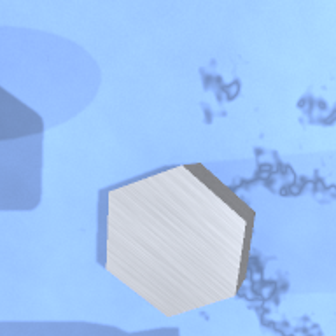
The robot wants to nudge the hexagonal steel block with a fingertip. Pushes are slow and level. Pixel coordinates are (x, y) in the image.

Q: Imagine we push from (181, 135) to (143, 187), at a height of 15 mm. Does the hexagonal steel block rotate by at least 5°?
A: Yes
